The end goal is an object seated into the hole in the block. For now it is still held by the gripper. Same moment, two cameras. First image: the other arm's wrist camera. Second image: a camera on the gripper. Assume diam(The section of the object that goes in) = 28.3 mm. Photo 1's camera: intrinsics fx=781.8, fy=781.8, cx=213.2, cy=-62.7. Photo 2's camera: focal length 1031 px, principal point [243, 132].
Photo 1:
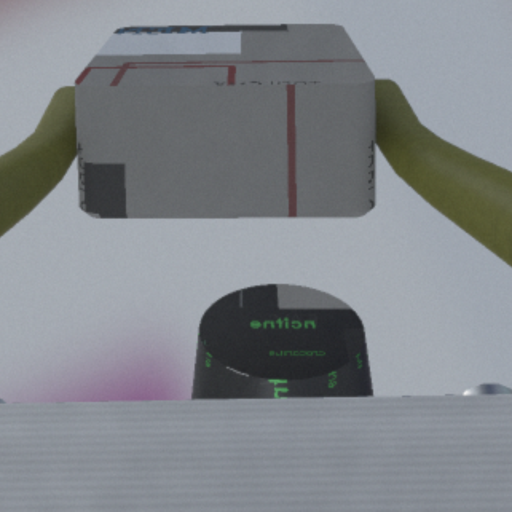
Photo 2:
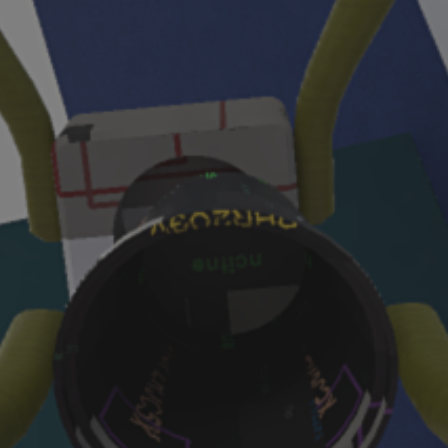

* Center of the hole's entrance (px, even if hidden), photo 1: [243, 168]
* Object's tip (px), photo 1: [281, 327]
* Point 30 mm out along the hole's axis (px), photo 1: [246, 332]
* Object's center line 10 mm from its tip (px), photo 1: [282, 382]
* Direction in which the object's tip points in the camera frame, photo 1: [-0.02, -1.00, -0.08]
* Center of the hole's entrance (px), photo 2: [194, 234]
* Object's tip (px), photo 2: [224, 256]
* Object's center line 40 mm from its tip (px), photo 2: [226, 362]
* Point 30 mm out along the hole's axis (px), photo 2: [189, 292]
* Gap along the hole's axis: 26.4 mm
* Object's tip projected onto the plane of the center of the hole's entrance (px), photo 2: [224, 209]
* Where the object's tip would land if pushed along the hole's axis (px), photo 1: [278, 177]

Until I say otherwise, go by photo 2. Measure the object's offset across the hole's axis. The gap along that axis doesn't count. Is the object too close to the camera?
Yes.

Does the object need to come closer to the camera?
No.

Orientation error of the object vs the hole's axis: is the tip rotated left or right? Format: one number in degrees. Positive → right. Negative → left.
0
